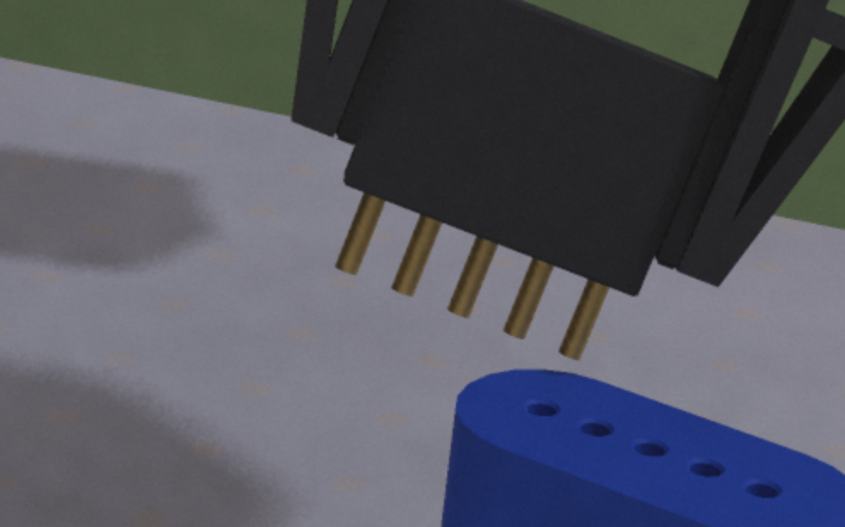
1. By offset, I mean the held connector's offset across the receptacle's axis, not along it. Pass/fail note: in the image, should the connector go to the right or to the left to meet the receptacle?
To the right
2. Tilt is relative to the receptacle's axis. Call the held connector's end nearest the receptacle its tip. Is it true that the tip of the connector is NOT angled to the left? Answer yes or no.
no
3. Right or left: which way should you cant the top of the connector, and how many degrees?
Left, 14 degrees
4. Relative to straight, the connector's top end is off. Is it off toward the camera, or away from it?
away
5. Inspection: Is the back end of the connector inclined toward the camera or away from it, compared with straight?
The back end is inclined 16° away from the camera.
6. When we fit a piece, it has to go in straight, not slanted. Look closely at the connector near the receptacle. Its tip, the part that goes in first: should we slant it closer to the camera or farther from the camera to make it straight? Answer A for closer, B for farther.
B
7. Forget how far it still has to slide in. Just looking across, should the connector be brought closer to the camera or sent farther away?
closer
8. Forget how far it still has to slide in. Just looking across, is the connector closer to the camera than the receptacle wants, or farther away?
farther away
